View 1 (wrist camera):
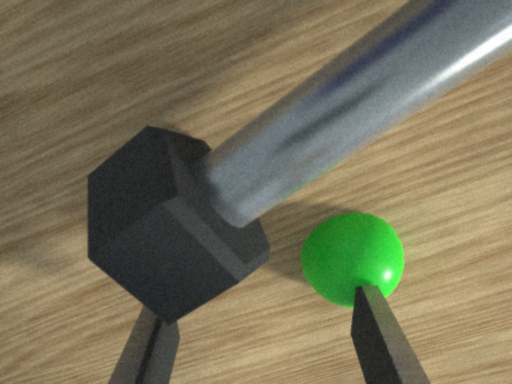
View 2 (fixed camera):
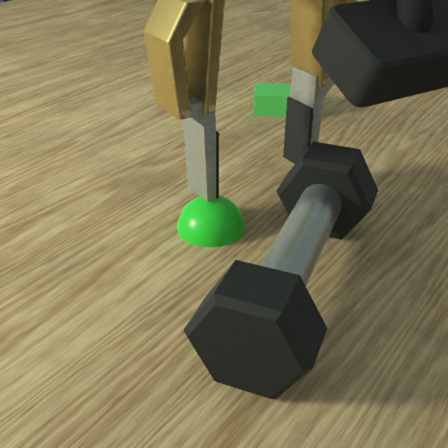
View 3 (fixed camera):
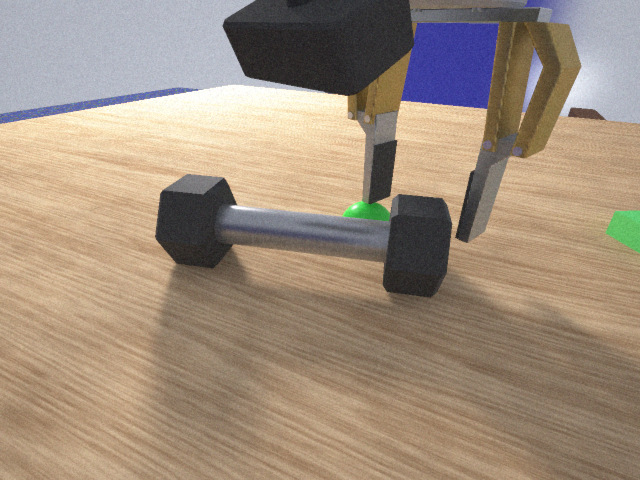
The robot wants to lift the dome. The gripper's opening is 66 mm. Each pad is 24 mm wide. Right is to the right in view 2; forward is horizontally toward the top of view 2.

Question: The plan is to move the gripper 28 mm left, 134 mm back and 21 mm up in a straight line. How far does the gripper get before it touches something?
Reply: About 10 mm
